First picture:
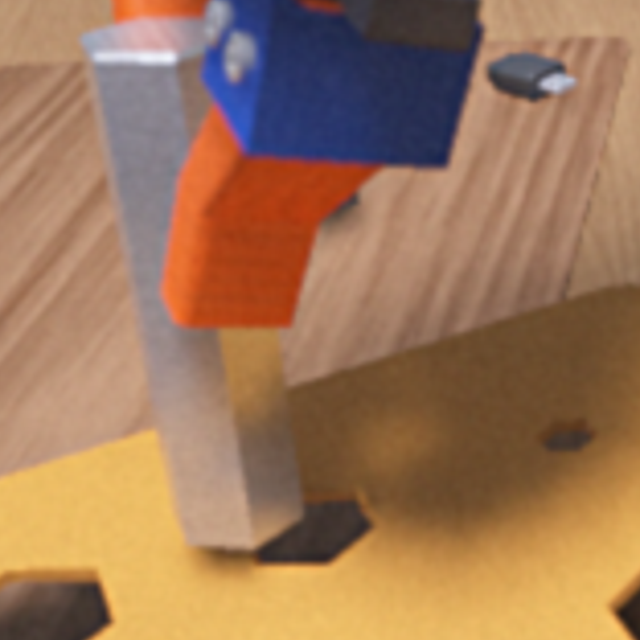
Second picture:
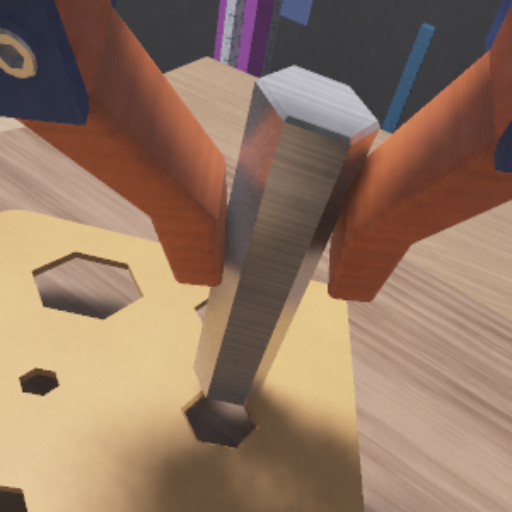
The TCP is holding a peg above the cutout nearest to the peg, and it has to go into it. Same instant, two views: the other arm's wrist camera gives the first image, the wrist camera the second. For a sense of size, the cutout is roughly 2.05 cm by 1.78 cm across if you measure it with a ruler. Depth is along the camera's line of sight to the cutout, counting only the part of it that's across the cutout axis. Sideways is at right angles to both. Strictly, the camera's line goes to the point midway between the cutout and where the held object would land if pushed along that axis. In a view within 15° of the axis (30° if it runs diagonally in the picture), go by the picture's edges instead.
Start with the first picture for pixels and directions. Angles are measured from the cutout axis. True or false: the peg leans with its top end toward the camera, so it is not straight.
False

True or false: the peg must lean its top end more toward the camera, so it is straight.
True

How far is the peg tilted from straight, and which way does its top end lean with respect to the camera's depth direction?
3 degrees, top end away from the camera

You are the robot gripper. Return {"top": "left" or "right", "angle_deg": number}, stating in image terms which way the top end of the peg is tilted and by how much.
{"top": "right", "angle_deg": 6}

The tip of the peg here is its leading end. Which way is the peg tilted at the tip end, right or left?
Left

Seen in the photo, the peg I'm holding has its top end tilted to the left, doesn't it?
No

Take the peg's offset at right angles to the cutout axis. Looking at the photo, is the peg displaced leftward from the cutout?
Yes

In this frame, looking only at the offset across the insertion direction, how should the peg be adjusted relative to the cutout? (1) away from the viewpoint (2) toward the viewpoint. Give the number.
1

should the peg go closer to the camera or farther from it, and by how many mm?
farther from the camera, 1 mm

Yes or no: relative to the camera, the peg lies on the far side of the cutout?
No
